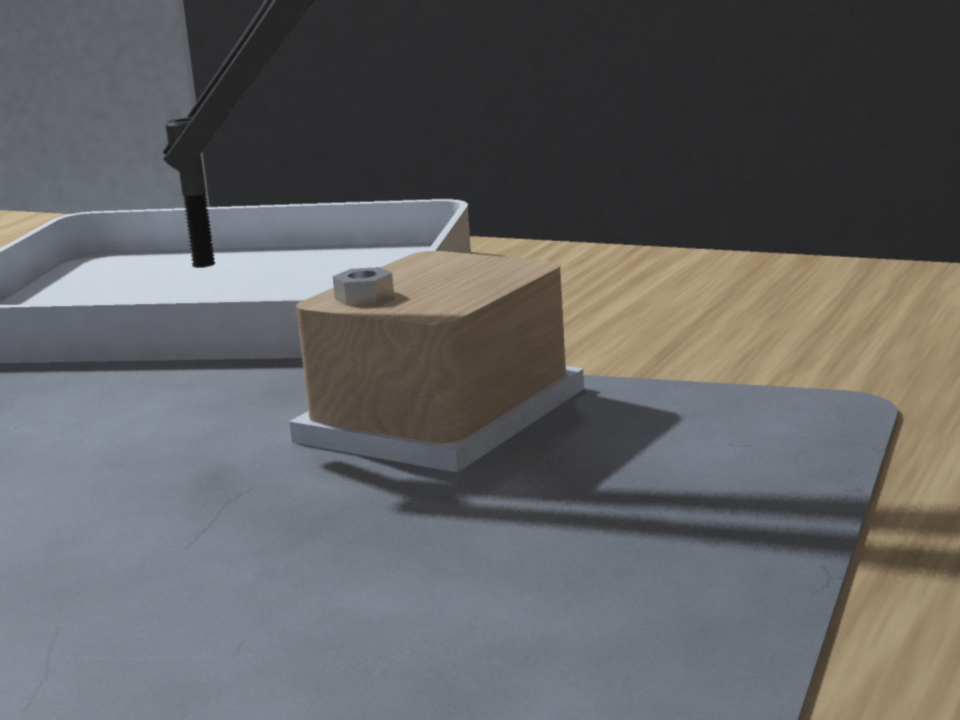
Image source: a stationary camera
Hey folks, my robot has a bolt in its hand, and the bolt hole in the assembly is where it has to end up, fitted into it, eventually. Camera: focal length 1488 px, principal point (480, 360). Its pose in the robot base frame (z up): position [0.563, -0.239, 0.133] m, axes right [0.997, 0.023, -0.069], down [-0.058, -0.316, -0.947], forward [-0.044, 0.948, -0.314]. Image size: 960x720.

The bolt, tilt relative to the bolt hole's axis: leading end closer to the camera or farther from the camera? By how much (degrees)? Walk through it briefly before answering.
If it were straight, the bolt would be seen about 76° from end-on
It's seen about 77° from end-on
Its top leans 77 - 76 = 1° farther from the camera, so its leading end points closer to the camera
Answer: closer, 1°
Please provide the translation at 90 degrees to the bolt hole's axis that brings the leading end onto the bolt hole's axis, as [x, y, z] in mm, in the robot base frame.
[40.2, -7.1, 0.0]
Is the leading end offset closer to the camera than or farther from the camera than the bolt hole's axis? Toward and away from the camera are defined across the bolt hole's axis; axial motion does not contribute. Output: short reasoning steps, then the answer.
Leading end at (203, 265), bolt hole at (362, 274)
Gap along the axis ≈ 3.0 mm
Pushed straight in, it lands at (205, 276)
Its miss has a component of 14.2 px farther from the camera
Scale that way ≈ 1.01 px/mm
Offset = 14.2 / 1.01 = 14.1 mm
Answer: farther
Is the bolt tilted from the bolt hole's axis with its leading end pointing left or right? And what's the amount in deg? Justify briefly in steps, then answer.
Leading end at (203, 265)
30 mm back along its center line: (187, 146)
If it were straight, that would be at (188, 146)
The difference has a component of 0.6 px left
At about 4.17 px/mm, that's 0.6 / 4.17 = 0.1 mm
Its top leans asin(0.1 / 30) = 0° that way
Answer: 0°
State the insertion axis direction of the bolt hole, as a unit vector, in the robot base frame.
[0.00, 0.00, -1.00]
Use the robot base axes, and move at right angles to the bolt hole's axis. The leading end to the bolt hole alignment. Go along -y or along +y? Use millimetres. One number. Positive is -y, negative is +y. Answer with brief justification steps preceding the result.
Move right ≈ 38.3 mm, along [0.98, 0.18, 0.00]
Move farther from the camera ≈ -14.1 mm, along [-0.18, 0.98, 0.00]
y: 38.3 × 0.18 + -14.1 × 0.98 = -6.9 mm
Answer: 6.9
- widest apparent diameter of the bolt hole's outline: 29 px
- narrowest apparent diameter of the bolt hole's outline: 7 px
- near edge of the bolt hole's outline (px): (363, 278)
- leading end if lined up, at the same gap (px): (361, 262)
